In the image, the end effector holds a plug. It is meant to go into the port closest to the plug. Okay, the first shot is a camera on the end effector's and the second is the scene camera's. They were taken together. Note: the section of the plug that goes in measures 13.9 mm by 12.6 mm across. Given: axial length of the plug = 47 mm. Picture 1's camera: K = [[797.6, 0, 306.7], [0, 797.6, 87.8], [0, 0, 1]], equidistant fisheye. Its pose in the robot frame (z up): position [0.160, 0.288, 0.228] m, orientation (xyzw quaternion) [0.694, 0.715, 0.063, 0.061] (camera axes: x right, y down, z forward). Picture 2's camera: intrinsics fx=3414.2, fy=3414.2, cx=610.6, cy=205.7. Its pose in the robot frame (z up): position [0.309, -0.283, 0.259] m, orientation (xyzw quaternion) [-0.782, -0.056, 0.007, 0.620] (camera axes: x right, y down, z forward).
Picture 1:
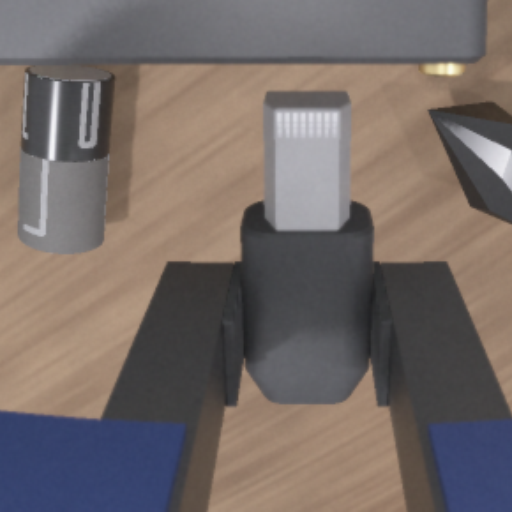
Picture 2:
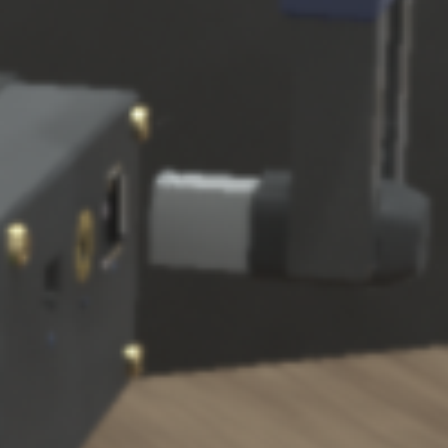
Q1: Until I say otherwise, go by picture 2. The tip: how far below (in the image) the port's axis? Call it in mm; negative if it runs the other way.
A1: 0.0
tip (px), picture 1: [307, 99]
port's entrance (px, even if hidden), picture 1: [307, 46]
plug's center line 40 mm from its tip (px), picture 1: [307, 346]
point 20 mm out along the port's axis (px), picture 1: [307, 181]
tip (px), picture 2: [157, 216]
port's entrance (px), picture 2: [113, 213]
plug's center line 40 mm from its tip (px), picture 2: [383, 233]
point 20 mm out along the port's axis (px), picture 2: [226, 221]
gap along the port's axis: 7.7 mm
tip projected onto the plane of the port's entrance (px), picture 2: [113, 213]
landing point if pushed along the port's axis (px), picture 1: [307, 46]

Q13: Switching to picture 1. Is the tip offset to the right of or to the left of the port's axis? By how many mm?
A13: 0.0 mm

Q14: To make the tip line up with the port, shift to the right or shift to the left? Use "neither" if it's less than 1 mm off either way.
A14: neither
